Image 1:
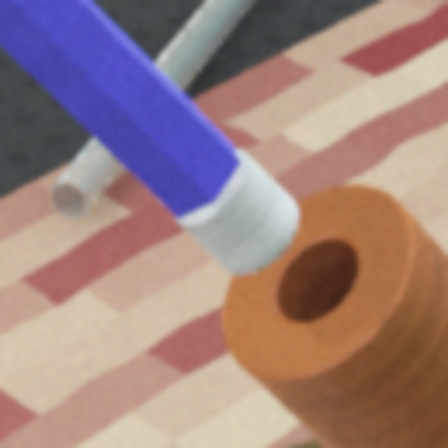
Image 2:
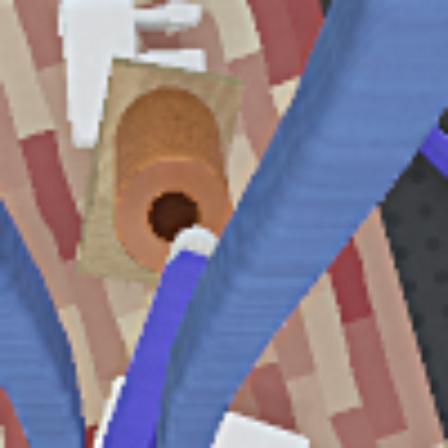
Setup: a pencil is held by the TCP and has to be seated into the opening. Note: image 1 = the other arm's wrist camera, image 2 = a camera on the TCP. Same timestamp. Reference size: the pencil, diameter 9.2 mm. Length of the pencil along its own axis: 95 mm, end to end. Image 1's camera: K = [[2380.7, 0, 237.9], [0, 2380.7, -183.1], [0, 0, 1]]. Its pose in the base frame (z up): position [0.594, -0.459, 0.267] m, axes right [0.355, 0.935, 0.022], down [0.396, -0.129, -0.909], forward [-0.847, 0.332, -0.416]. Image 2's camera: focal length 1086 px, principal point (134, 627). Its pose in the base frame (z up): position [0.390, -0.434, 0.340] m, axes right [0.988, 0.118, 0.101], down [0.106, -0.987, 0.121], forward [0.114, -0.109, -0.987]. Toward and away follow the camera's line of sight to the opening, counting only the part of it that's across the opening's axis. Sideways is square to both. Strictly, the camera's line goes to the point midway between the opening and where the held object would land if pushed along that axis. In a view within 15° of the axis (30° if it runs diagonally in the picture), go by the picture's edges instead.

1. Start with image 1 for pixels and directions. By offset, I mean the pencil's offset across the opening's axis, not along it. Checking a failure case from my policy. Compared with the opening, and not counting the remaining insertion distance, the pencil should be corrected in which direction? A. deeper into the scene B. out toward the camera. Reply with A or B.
A
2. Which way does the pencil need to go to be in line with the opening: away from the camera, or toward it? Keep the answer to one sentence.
It needs to go away from the camera.
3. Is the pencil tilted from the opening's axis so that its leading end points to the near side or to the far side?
near side
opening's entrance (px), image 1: (314, 277)
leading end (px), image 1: (267, 243)
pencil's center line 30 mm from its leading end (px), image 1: (63, 39)
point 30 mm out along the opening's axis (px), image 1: (144, 103)
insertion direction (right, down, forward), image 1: [0.55, 0.64, 0.53]
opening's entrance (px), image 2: (173, 218)
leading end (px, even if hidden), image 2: (197, 249)
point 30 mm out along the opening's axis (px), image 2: (179, 292)
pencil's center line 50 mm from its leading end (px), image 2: (150, 392)
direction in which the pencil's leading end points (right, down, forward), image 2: [0.18, -0.68, 0.71]
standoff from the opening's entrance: 1.1 cm
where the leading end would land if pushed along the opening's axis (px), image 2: (194, 223)
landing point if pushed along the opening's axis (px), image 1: (327, 304)
